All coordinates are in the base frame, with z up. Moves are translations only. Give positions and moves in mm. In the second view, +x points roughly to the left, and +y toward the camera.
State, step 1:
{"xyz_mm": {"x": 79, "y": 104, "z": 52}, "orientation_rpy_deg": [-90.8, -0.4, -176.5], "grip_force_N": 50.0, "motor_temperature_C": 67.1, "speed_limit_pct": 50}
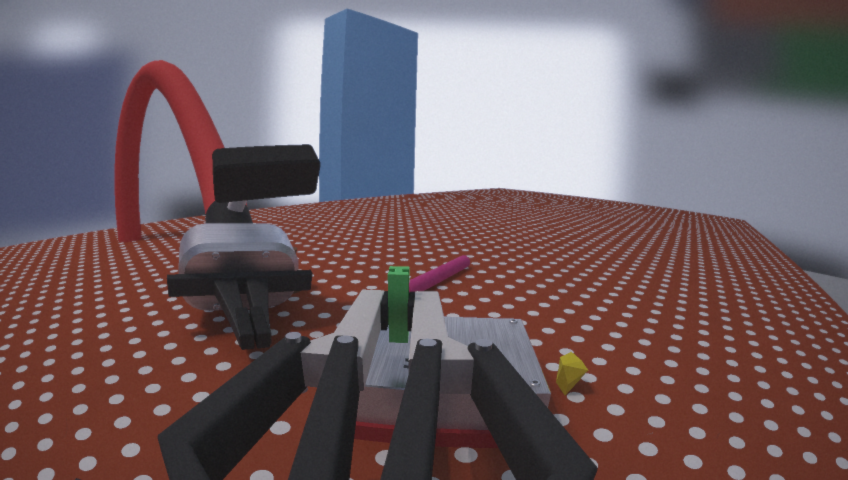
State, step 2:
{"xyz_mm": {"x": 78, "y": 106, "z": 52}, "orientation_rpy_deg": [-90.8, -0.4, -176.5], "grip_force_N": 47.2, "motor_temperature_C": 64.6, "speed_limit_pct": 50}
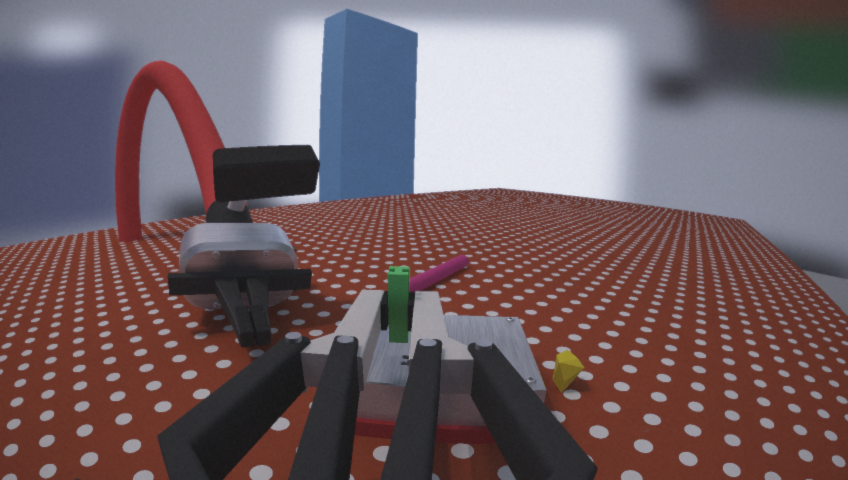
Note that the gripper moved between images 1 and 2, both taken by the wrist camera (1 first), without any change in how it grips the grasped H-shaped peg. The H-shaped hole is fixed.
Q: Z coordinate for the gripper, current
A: 52 mm
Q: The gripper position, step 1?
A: {"x": 79, "y": 104, "z": 52}
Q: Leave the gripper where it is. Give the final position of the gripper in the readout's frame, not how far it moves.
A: {"x": 78, "y": 106, "z": 52}
